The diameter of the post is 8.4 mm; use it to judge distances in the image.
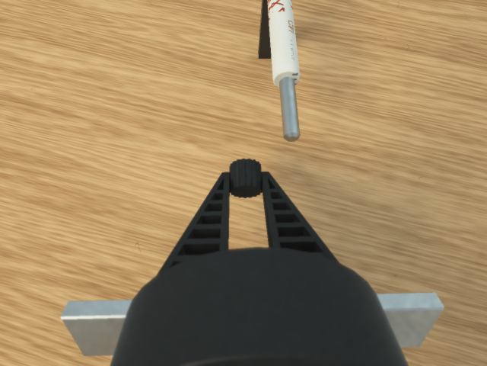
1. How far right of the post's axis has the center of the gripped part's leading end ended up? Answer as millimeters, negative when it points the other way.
-25.4

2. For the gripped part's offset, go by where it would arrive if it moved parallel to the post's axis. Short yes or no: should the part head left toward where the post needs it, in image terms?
No

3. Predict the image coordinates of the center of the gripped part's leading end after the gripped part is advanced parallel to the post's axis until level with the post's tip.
[245, 158]

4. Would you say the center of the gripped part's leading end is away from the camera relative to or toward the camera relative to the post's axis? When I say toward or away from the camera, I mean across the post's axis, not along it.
Away

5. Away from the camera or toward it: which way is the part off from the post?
away

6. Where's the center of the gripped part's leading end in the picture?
[245, 166]

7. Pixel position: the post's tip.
[291, 139]

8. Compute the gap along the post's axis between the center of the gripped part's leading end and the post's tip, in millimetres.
5.0 mm

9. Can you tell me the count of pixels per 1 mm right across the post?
2.0

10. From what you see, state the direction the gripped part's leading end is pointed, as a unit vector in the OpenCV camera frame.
[-0.02, -0.91, 0.42]

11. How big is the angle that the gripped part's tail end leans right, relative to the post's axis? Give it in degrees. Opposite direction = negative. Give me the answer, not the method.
0.2

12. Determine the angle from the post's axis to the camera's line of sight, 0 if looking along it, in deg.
61.4 degrees
